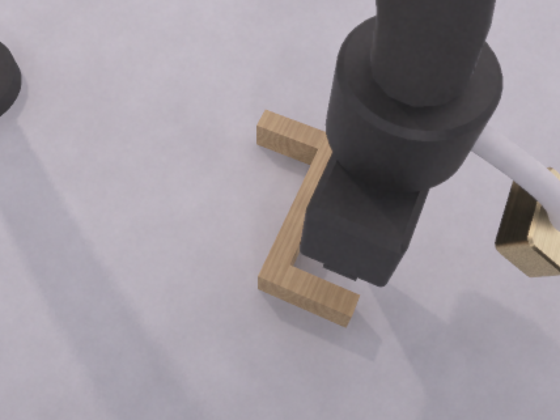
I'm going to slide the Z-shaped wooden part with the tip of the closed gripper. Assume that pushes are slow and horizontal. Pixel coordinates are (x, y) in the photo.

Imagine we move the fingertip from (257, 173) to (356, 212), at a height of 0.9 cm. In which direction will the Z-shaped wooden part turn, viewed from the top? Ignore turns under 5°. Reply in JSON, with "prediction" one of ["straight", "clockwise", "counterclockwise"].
{"prediction": "clockwise"}
